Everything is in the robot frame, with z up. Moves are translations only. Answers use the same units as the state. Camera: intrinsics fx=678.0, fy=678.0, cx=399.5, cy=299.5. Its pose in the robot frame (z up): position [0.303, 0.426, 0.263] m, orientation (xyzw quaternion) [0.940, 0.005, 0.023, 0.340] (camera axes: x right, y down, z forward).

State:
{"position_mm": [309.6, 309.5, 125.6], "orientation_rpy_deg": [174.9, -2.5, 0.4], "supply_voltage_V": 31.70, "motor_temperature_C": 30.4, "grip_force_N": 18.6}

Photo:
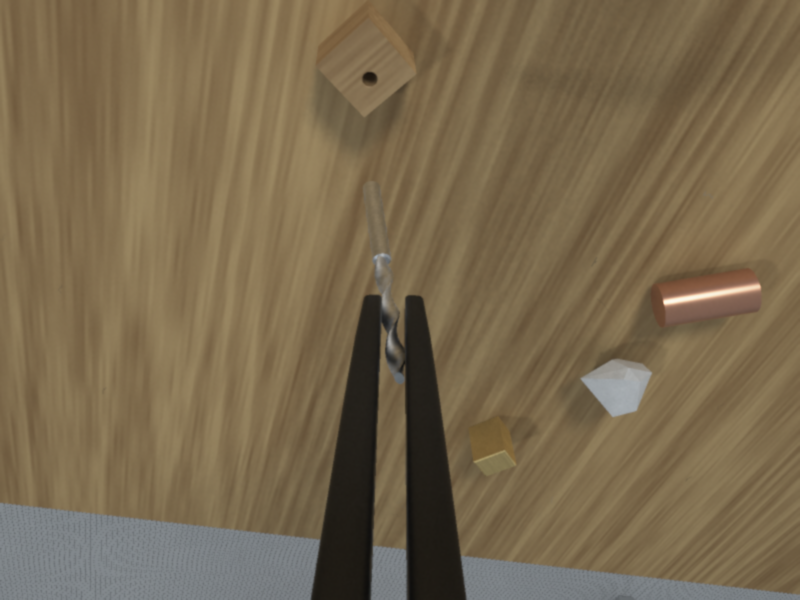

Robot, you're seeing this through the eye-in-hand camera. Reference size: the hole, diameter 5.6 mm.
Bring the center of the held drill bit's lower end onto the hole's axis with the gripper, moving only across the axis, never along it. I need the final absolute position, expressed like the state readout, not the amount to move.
[309.7, 320.6, 125.6]
